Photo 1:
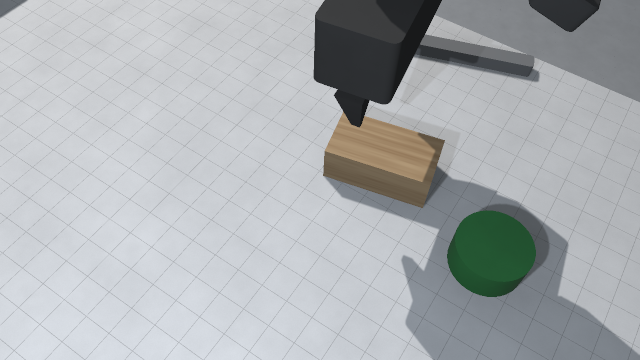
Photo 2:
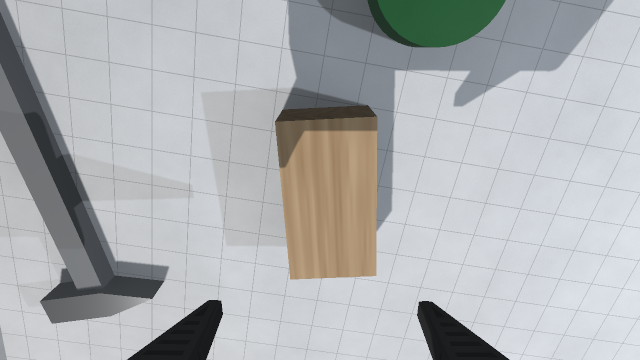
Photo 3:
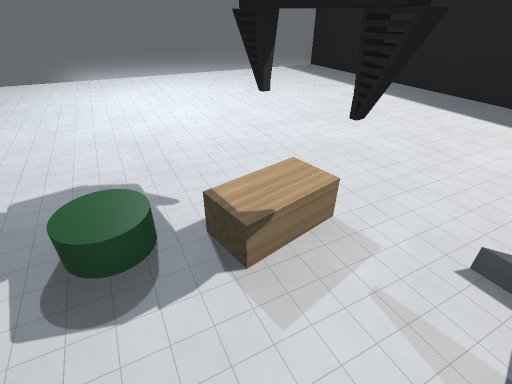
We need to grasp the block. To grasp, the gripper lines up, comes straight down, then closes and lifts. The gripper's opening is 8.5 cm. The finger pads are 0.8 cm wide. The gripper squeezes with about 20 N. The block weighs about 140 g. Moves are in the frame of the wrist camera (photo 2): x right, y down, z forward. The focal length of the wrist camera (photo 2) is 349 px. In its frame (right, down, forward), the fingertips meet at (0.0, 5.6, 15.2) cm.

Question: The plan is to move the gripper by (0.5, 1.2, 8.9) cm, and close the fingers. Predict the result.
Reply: The fingers miss it, and close on air.

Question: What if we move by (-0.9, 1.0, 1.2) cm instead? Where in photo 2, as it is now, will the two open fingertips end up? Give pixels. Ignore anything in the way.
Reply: (209, 318) and (390, 320)

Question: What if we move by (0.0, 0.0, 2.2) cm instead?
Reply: (234, 290) and (405, 291)
